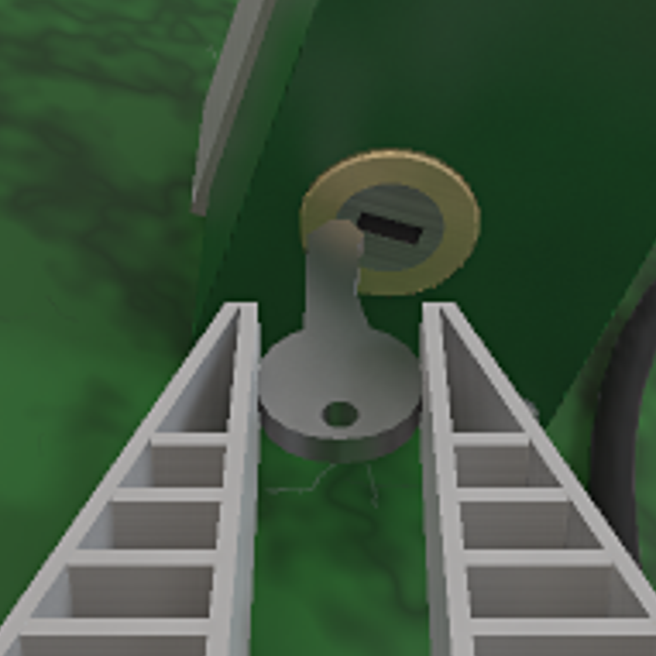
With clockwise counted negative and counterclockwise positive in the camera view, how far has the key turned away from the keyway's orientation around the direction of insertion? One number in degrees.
+19°
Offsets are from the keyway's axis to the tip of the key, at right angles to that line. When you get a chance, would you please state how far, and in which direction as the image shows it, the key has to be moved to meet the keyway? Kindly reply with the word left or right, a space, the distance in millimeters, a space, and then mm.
right 6.2 mm
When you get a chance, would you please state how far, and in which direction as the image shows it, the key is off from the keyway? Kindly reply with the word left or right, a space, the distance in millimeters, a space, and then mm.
left 6.2 mm
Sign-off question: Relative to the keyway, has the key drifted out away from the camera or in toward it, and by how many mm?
In toward the camera, 2.6 mm
